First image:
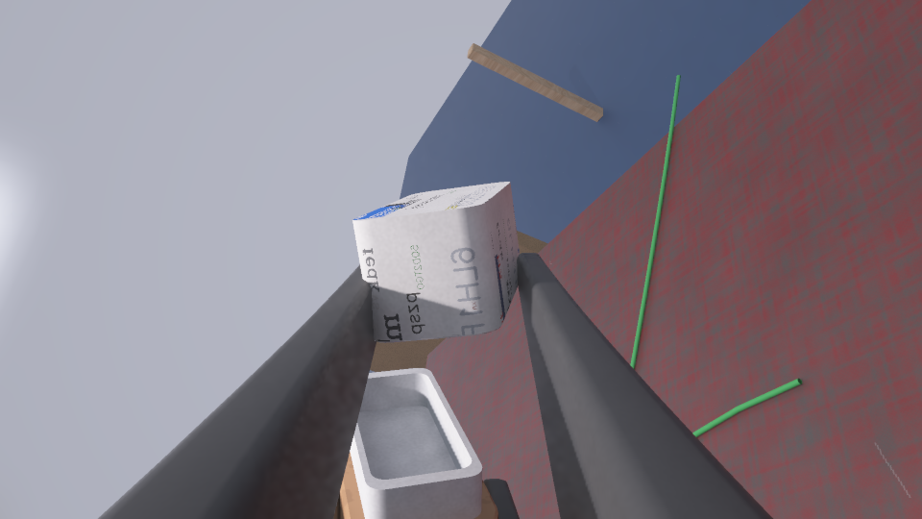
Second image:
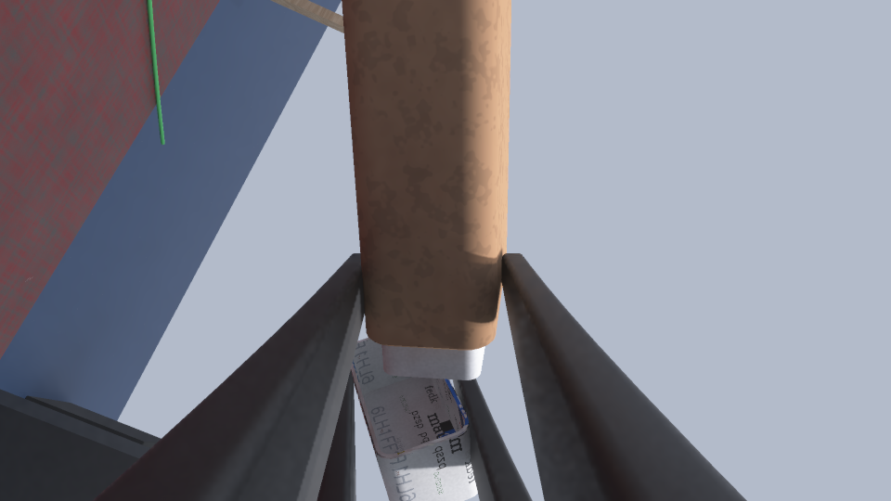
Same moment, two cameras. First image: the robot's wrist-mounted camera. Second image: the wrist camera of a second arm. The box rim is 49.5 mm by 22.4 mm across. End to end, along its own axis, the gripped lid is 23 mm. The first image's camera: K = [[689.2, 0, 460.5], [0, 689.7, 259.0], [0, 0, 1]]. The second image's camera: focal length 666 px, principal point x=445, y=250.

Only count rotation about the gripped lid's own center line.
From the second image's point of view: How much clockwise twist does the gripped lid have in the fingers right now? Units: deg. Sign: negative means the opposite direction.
-10

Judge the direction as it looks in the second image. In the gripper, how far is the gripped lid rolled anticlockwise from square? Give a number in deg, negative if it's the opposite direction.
10

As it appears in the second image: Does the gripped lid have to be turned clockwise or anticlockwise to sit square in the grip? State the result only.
Clockwise

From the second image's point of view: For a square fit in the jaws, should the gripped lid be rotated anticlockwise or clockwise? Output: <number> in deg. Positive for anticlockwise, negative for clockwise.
-10
